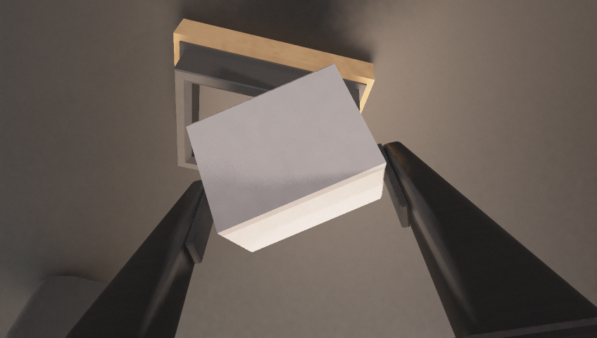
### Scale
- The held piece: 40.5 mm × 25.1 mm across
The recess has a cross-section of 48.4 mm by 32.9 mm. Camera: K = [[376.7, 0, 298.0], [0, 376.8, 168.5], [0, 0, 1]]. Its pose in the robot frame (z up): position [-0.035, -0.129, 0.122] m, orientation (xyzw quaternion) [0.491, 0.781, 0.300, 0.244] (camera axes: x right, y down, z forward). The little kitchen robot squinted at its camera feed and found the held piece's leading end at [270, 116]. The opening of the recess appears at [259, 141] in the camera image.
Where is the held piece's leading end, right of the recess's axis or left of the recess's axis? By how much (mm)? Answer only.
1.6 mm right
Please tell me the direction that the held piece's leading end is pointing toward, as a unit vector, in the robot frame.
[-0.12, -0.52, -0.84]
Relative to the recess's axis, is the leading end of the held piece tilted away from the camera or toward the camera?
toward
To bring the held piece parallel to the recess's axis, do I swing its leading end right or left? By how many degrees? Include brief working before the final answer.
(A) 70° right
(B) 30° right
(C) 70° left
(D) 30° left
Leading end at [270, 116]
30 mm back along its center line: [309, 211]
If it were straight, that would be at [252, 197]
The difference has a component of 61.5 px right
At about 4.16 px/mm, that's 61.5 / 4.16 = 14.8 mm
Its back end leans asin(14.8 / 30) = 30° that way, so its leading end points left
=> B
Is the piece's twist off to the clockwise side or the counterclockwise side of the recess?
counterclockwise
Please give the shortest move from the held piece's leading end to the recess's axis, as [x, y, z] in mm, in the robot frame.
[22.1, 2.2, 0.0]
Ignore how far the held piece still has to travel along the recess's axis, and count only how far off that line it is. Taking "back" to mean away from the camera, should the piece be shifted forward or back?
back
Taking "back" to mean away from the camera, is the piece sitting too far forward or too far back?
too far forward
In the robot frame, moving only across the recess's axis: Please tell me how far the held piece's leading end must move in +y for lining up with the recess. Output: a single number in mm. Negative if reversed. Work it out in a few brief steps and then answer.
Move right ≈ -1.6 mm, along [-0.17, 0.99, 0.00]
Move away from the camera ≈ 22.1 mm, along [0.99, 0.17, 0.00]
y: -1.6 × 0.99 + 22.1 × 0.17 = 2.2 mm
=> 2.2
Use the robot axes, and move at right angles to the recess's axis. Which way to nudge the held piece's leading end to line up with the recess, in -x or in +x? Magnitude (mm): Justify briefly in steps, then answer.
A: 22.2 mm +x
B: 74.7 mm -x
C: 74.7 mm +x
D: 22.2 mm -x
Move right ≈ -1.6 mm, along [-0.17, 0.99, 0.00]
Move away from the camera ≈ 22.1 mm, along [0.99, 0.17, 0.00]
x: -1.6 × -0.17 + 22.1 × 0.99 = 22.2 mm
=> A
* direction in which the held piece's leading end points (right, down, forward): [-0.35, -0.85, 0.39]
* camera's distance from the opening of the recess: 13.2 cm
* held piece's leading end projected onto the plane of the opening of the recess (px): [276, 90]
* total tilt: 32°
